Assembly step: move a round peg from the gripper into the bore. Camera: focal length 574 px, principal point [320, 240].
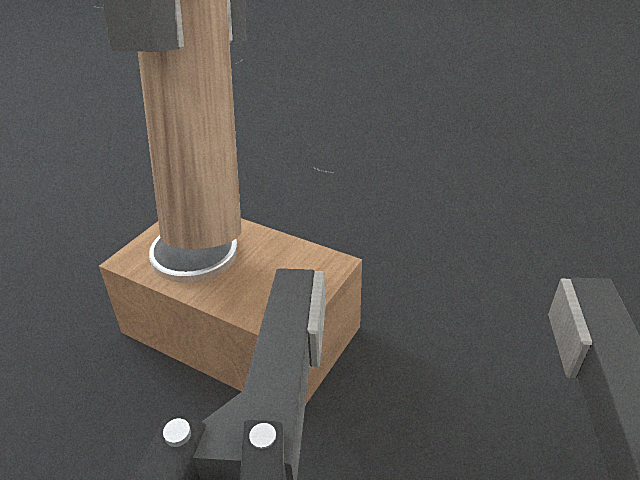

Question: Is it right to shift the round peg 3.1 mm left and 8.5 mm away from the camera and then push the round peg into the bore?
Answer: No. Tilt the round peg's top 5 degrees left and 15 degrees toward the camera, pivoting on its bottom. Then make that move, and slide it straight in.
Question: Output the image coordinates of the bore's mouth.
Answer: [193, 246]
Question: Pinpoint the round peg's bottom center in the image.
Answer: [201, 233]
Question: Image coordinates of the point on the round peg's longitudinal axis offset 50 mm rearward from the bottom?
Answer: [184, 50]
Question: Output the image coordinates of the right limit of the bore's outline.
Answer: [231, 238]
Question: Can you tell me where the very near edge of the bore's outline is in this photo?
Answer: [197, 270]
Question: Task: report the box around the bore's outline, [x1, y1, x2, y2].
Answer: [153, 223, 231, 271]
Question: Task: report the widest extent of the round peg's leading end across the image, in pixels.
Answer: 81 px
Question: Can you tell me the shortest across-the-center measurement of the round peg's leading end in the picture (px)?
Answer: 29 px
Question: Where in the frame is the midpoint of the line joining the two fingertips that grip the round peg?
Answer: [187, 44]
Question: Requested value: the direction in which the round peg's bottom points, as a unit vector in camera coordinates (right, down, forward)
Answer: [0.01, 0.93, 0.38]
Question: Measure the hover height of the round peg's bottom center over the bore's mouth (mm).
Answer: 10.5 mm
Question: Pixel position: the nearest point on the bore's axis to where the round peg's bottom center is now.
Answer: [187, 218]
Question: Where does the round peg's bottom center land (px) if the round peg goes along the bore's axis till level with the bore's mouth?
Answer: [206, 261]
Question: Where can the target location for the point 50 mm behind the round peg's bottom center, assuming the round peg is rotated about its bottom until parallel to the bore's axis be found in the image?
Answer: [169, 63]
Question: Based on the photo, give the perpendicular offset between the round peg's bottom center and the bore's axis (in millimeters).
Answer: 9.1 mm
